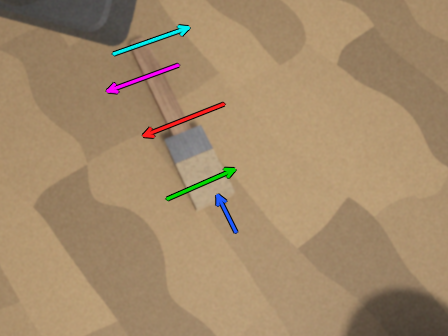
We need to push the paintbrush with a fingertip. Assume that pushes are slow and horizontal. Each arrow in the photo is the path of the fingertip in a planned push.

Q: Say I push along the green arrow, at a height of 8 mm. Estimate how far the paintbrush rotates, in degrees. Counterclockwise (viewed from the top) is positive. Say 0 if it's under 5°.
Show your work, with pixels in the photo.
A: The push goes from [167, 198] to [233, 169].
In the photo, it goes mostly right.
The center of mass is at [179, 128].
The push's line passes below the center of mass.
Pushing right, below the center of mass, turns it counterclockwise.
Answer: 25
